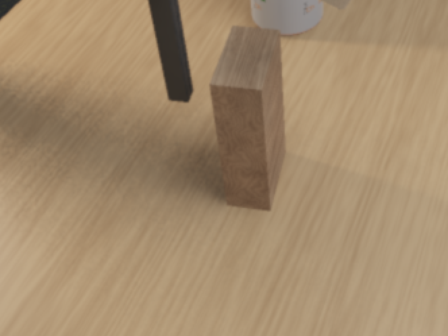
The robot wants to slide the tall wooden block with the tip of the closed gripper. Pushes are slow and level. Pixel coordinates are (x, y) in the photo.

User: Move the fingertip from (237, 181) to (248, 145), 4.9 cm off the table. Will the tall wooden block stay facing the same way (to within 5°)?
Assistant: Yes.
